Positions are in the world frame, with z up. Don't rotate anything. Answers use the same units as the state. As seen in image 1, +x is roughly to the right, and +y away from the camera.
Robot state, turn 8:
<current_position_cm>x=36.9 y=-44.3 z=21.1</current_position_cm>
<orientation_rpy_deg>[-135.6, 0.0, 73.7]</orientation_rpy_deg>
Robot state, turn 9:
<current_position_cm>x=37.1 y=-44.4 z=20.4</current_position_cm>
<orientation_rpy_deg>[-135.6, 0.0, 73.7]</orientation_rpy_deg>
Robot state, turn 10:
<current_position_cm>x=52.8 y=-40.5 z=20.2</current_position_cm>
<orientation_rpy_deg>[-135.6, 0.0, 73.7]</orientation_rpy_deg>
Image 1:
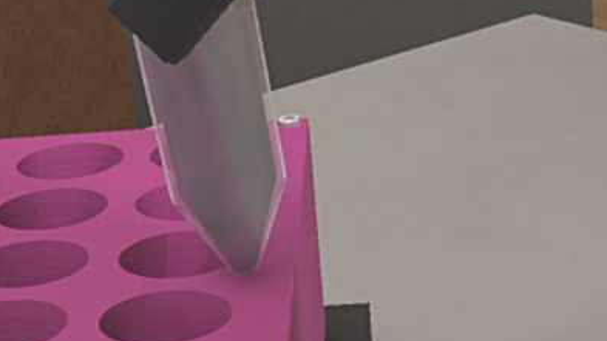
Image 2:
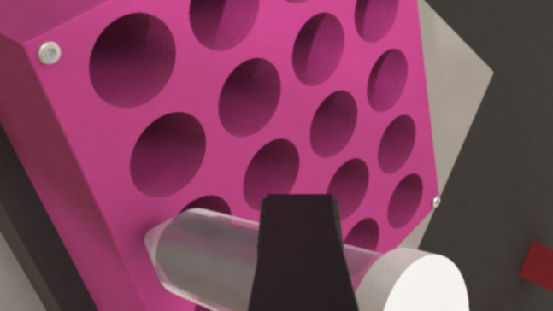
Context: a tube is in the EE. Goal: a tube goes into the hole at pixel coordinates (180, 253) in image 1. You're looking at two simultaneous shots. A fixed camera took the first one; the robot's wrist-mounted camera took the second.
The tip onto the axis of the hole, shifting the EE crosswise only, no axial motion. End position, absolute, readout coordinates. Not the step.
x=51.0 y=-39.1 z=20.2

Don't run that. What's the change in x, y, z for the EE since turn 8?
x=15.9 y=3.8 z=-0.9
